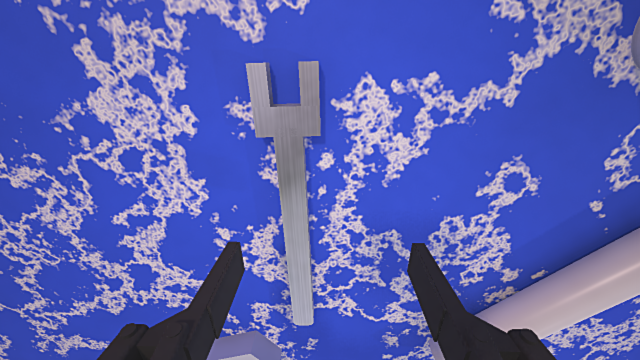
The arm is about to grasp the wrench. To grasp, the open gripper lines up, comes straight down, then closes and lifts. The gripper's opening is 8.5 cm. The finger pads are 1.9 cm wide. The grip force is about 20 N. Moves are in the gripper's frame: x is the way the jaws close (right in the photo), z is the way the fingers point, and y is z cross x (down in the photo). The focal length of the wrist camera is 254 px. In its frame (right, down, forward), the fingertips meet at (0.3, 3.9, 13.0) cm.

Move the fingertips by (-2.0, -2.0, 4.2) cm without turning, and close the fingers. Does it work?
Yes.

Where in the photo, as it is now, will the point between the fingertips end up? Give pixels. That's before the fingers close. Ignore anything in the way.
(293, 184)

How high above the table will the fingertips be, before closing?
0.7 cm

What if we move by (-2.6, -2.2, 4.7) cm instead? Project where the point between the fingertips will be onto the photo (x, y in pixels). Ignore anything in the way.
(285, 178)

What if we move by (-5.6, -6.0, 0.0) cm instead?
(191, 143)

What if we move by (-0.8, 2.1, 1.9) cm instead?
(311, 261)
